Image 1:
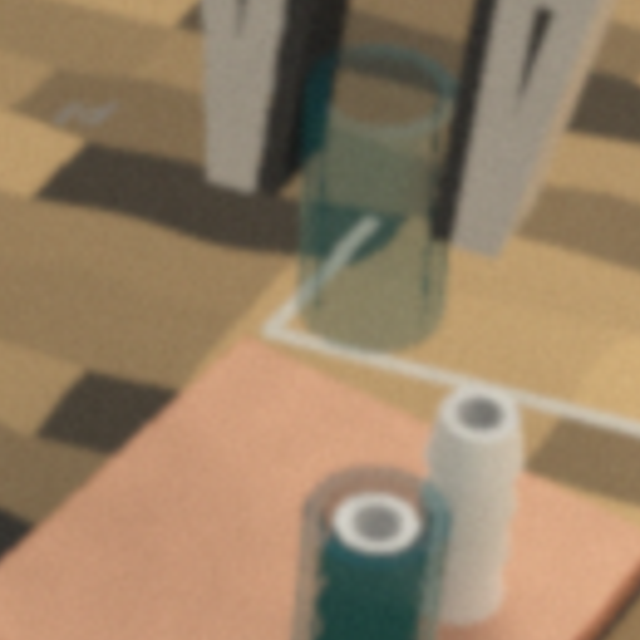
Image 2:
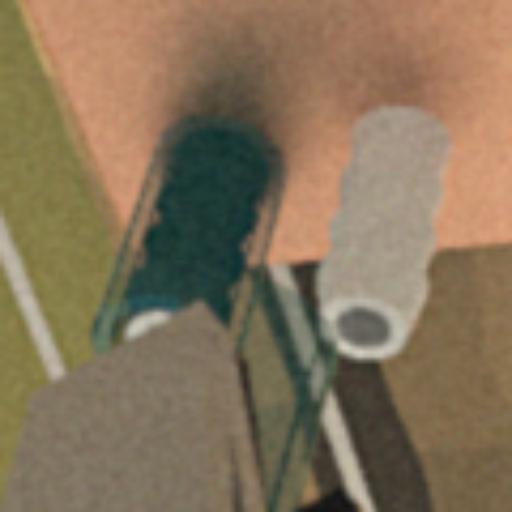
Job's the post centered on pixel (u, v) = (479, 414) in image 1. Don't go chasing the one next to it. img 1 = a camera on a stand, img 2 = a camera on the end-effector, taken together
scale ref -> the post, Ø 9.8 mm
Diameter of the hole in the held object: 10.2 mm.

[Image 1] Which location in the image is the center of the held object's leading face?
[371, 307]
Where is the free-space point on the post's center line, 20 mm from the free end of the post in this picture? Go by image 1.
[500, 261]
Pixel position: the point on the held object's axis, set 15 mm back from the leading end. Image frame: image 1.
[377, 186]
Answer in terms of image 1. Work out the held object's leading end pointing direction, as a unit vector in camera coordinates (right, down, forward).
[-0.20, 0.72, 0.67]
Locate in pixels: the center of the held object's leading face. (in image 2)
[255, 338]
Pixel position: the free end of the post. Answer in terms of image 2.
[363, 328]
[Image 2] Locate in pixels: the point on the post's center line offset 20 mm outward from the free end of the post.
[327, 502]
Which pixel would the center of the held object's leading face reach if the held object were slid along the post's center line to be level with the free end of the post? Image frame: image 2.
[279, 243]
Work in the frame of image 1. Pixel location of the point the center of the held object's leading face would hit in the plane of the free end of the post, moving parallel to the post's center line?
[362, 395]
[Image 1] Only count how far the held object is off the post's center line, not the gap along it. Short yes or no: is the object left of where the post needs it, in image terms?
Yes
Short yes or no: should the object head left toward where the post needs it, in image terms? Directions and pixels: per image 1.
No
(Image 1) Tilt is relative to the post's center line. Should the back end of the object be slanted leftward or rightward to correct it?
It should be slanted rightward.
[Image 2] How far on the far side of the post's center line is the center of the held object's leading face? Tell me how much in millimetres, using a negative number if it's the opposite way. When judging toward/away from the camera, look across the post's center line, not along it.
-8
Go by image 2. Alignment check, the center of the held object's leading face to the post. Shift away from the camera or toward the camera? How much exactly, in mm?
Away, 8 mm
